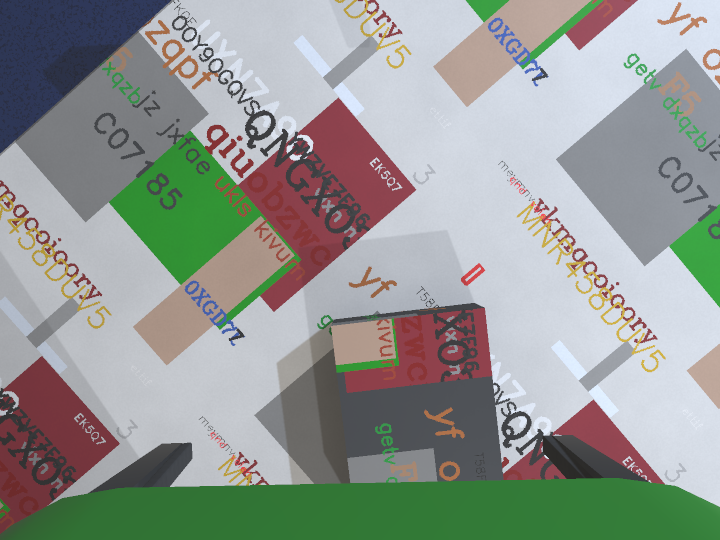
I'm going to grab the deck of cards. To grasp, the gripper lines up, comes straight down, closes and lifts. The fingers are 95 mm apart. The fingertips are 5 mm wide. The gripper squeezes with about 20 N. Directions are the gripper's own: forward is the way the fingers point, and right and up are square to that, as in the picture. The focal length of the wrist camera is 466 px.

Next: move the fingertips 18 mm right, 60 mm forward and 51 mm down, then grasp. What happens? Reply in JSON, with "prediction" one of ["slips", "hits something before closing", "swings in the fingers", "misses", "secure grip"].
{"prediction": "secure grip"}

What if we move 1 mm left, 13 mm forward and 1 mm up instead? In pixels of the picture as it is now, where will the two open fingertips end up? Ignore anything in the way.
(203, 429) and (521, 423)

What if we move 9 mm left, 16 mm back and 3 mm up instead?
(131, 466) and (529, 458)

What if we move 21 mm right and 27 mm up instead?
(266, 349) and (618, 341)

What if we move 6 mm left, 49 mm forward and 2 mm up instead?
(224, 388) and (475, 383)

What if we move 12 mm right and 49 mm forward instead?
(271, 393) and (522, 388)

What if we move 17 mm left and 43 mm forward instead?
(188, 400) and (448, 395)

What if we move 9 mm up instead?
(191, 417) and (541, 410)
